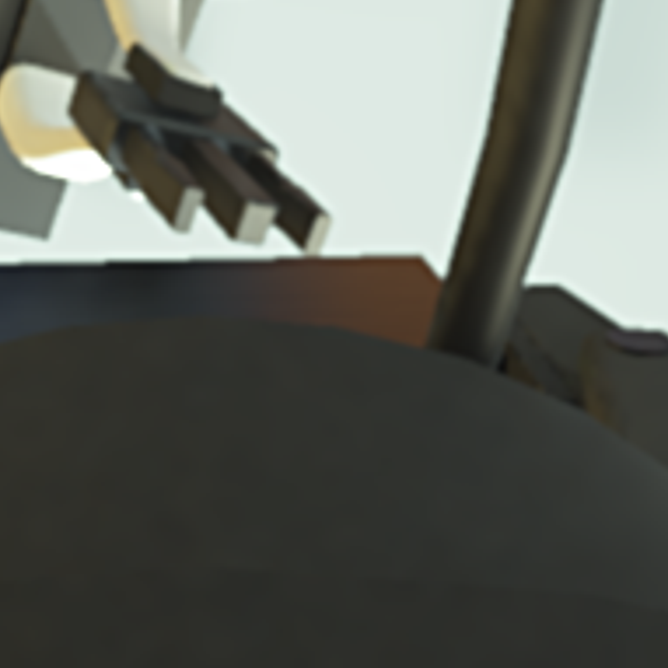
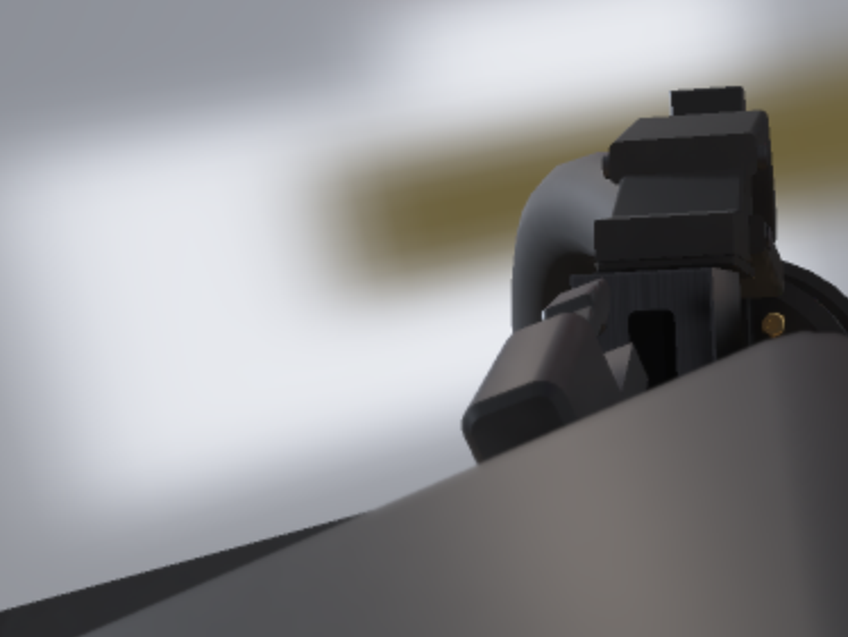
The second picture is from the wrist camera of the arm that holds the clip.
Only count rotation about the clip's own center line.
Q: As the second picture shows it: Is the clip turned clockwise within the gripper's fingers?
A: Yes

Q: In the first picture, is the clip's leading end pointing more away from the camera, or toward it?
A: Toward

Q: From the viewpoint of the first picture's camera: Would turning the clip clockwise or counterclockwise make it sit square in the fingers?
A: Clockwise
